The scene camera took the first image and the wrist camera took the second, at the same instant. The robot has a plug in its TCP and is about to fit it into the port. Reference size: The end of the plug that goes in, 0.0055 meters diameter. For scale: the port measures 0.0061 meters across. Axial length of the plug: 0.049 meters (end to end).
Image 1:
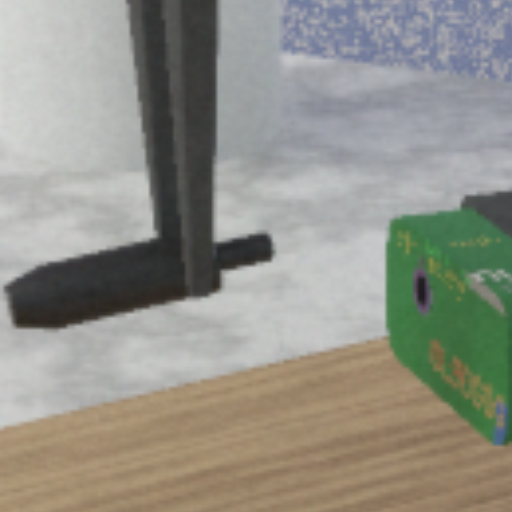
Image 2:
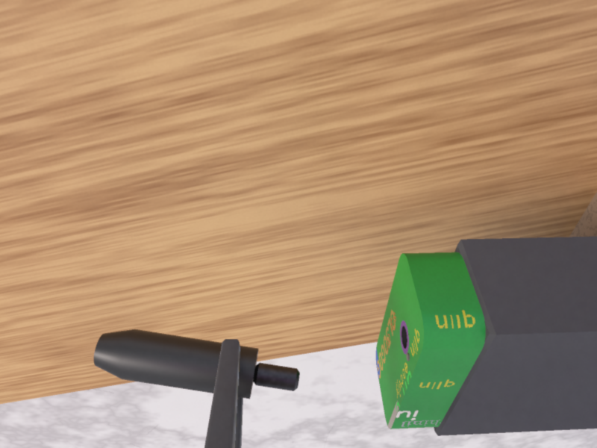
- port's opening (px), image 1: [422, 290]
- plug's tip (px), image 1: [271, 245]
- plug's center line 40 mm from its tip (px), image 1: [57, 295]
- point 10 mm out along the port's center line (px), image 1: [371, 296]
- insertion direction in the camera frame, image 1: [0.94, -0.13, 0.30]
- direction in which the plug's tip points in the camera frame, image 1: [0.96, -0.23, 0.15]
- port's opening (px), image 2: [404, 337]
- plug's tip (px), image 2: [298, 380]
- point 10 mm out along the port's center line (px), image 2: [367, 338]
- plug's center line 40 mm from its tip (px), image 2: [136, 355]
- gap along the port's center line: 29.0 mm
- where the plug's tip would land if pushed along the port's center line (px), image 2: [414, 375]
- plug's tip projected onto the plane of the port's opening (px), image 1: [420, 228]

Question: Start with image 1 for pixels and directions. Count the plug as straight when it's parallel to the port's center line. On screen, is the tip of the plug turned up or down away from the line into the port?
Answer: up

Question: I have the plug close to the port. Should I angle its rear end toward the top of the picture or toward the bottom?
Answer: Top

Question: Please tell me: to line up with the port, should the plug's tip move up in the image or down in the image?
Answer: down

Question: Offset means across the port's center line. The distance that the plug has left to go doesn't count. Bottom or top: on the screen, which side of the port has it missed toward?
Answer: top

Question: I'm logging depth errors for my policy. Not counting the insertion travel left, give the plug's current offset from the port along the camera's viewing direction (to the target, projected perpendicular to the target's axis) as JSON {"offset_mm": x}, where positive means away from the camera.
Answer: {"offset_mm": -2.9}

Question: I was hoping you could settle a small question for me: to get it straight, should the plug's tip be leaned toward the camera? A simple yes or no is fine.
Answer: No

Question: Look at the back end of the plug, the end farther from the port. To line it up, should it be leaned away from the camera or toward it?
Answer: Toward it

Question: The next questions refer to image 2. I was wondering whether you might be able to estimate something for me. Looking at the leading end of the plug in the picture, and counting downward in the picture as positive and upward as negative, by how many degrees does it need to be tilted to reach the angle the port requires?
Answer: -11°

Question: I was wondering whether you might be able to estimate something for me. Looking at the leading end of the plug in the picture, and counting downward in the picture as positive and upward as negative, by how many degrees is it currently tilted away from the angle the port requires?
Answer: +11°
